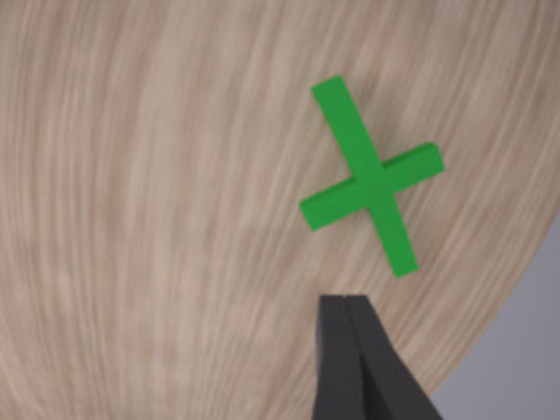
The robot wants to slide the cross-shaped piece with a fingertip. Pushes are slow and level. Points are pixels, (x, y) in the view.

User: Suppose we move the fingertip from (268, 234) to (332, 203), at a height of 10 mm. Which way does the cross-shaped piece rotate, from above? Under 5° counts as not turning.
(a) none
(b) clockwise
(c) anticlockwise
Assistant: a

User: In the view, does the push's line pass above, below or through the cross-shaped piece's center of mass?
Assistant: Through it
